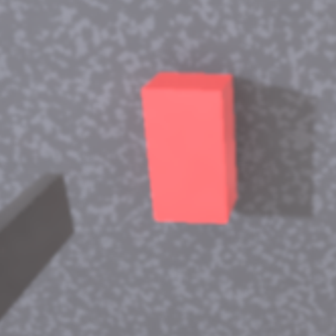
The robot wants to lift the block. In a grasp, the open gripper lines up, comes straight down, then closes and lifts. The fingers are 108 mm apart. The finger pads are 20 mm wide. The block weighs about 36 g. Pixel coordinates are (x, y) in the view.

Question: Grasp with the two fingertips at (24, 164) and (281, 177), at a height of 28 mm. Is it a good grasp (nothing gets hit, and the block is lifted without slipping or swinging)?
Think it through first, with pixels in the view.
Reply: Way in: clear.
Between the pads: nothing. They close 9 mm short of it.
Answer: No
